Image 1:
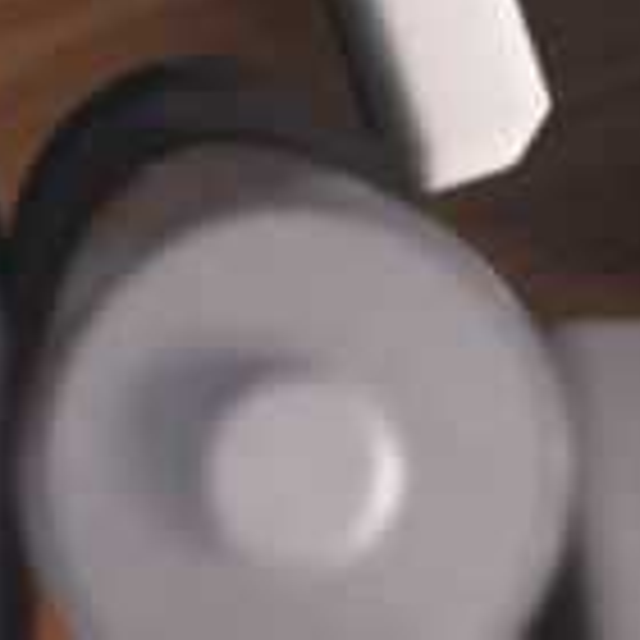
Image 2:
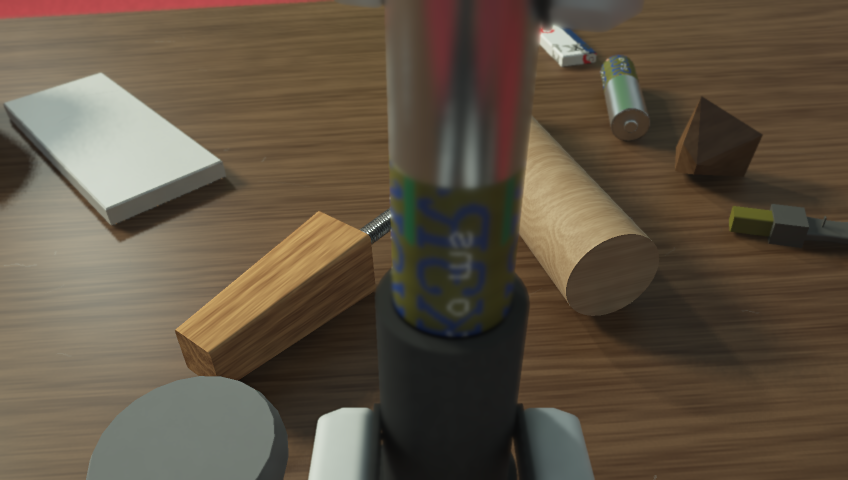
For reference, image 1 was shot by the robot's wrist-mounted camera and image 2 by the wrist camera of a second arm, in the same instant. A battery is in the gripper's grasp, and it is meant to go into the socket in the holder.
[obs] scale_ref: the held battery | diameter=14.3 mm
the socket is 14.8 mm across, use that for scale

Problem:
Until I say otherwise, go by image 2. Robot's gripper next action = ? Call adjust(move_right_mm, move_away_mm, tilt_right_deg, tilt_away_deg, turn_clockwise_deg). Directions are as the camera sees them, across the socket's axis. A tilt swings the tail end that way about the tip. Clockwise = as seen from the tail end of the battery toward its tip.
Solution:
adjust(0.0, 0.0, 0, 0, 0)
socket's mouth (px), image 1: (234, 316)
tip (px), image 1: (234, 316)
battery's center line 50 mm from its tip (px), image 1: (295, 464)
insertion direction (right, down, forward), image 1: [-0.01, 0.18, 0.98]
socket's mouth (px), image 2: (452, 296)
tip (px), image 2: (452, 295)
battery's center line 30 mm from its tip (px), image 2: (461, 62)
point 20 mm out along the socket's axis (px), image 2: (457, 154)
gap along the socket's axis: 0.2 mm
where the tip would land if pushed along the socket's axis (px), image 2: (452, 296)
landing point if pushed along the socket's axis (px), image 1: (234, 316)
